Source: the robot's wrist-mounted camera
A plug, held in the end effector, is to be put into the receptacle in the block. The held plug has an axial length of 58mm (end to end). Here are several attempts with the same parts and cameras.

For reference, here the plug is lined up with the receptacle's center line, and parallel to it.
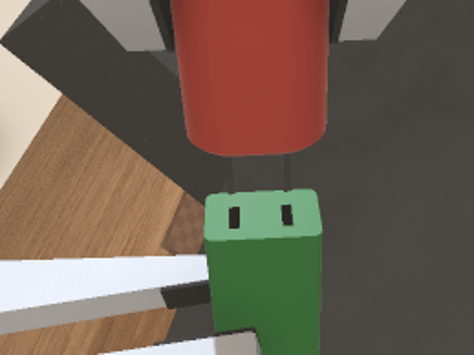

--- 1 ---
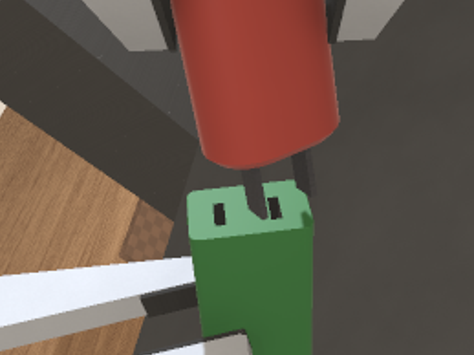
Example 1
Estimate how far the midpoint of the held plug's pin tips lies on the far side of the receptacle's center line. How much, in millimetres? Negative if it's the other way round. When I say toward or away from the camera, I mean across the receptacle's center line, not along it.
-3
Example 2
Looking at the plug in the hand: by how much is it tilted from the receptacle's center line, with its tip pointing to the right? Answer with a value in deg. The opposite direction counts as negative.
7
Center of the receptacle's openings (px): [247, 211]
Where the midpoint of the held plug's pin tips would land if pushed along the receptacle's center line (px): [283, 218]
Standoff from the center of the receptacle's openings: 4 mm

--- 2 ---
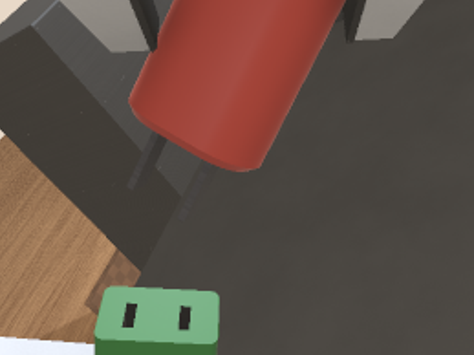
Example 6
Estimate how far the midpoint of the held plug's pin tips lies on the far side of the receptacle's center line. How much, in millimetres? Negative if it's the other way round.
0
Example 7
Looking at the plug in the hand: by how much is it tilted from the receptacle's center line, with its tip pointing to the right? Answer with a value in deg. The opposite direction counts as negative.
-22
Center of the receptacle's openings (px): [157, 316]
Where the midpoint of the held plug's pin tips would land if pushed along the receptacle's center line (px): [156, 316]
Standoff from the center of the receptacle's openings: 33 mm

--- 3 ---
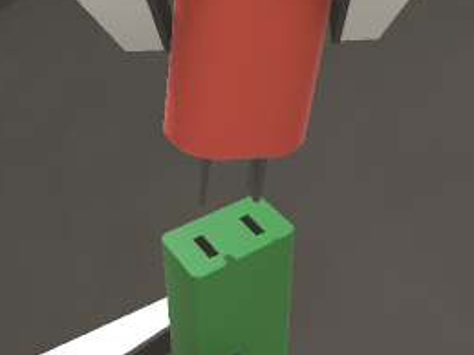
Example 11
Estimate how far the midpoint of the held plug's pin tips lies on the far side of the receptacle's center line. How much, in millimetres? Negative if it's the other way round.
2
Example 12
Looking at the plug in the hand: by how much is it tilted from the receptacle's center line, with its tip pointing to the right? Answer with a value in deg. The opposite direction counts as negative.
-7
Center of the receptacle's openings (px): [229, 235]
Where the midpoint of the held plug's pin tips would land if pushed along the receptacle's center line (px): [226, 230]
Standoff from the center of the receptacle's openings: 10 mm

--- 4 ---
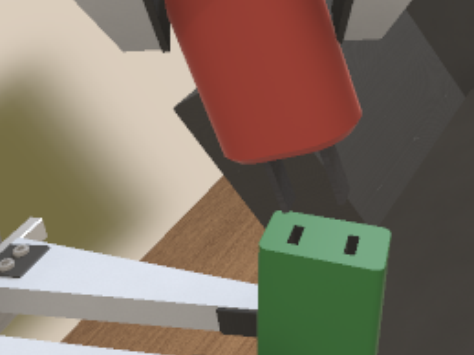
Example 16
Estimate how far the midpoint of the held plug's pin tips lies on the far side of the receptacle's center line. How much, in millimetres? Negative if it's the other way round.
-2
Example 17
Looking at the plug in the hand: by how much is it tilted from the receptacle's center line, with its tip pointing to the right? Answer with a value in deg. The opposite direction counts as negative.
21
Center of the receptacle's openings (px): [323, 239]
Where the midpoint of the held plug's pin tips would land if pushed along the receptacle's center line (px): [314, 244]
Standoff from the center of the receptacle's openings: 11 mm

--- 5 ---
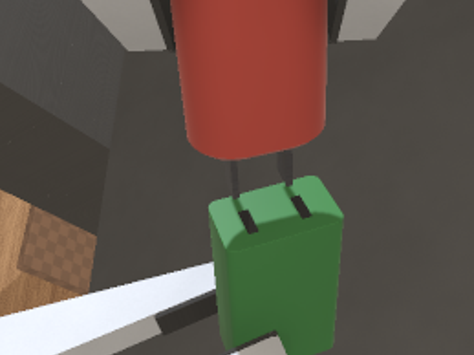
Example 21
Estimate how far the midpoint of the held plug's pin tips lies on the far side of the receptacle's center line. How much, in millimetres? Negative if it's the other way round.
7
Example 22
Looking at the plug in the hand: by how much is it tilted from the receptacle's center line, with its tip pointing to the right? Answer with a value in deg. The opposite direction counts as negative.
1
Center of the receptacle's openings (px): [274, 214]
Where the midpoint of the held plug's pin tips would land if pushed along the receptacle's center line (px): [259, 192]
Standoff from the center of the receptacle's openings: 2 mm

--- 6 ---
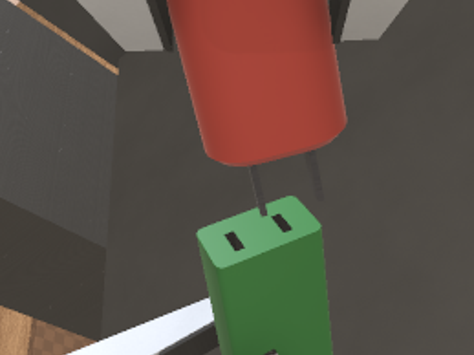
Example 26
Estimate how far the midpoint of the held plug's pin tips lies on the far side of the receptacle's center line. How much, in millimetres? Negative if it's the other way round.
-9
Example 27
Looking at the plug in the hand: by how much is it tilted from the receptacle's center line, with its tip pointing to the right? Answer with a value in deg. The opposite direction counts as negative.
4
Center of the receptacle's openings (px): [258, 231]
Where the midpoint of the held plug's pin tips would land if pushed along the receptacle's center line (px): [295, 252]
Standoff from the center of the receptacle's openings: 14 mm

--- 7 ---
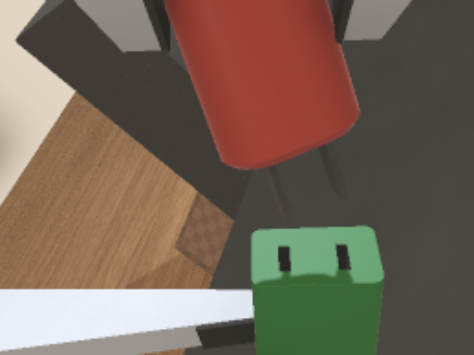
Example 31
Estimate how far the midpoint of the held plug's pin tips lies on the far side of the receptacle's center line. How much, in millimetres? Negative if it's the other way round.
5
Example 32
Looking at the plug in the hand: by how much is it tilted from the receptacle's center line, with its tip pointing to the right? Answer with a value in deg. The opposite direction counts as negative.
17
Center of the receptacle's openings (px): [313, 257]
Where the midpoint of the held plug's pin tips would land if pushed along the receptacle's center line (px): [313, 241]
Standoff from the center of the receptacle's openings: 11 mm
